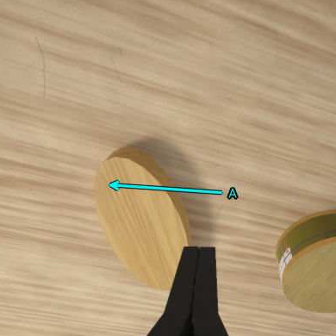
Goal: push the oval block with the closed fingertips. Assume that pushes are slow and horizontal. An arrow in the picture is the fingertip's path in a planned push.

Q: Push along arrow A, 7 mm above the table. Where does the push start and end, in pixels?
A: From [221, 192] to [110, 184]

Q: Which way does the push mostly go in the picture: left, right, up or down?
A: left

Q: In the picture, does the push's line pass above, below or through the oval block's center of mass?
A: Above it

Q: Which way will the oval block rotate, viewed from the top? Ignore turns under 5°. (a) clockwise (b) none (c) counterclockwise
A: c
